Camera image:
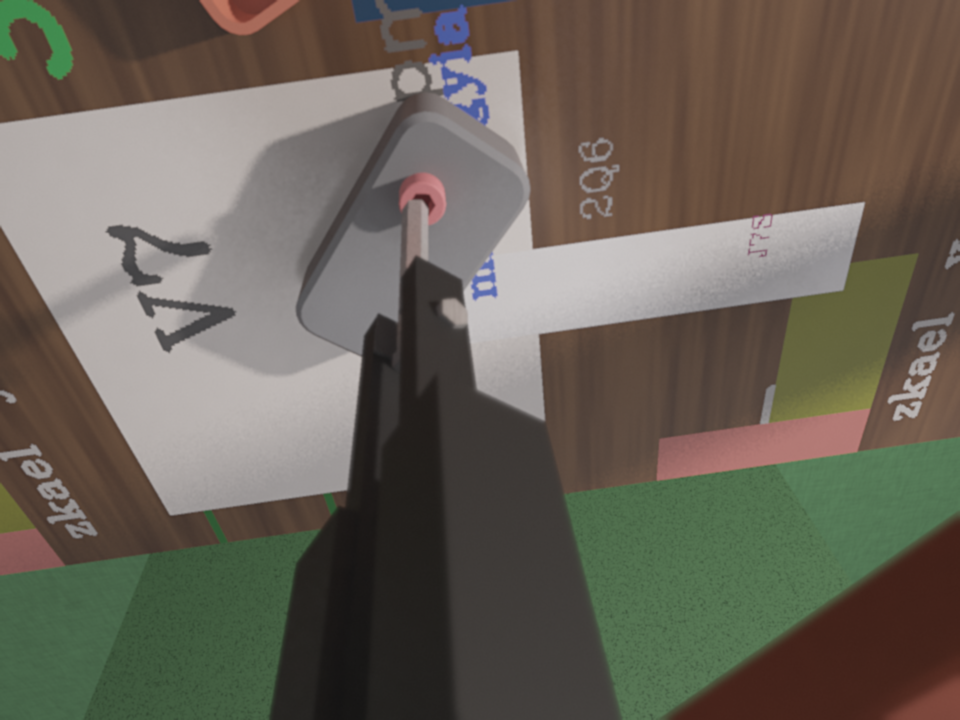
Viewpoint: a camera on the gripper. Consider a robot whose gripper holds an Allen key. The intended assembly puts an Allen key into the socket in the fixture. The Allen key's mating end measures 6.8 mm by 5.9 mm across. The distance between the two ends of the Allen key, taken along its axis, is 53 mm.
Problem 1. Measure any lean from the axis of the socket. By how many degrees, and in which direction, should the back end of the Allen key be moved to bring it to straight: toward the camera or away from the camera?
17°, toward the camera

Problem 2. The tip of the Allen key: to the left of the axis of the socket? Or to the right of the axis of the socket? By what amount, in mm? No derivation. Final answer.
Left, 1.9 mm

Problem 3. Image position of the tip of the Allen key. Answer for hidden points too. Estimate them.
(415, 208)

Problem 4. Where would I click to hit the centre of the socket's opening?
(422, 204)

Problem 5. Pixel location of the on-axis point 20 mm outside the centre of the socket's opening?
(423, 236)

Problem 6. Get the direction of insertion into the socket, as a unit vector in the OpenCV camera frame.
[-0.09, -0.58, 0.81]

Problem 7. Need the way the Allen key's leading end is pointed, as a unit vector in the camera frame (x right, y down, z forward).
[-0.05, -0.79, 0.61]

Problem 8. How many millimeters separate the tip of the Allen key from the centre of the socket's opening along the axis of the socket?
3.5 mm

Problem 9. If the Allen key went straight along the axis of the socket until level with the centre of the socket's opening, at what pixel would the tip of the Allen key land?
(415, 203)

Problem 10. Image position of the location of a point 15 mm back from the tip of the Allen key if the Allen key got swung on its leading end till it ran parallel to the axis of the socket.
(415, 231)

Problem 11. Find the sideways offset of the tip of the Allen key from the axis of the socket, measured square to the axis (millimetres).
2.0 mm
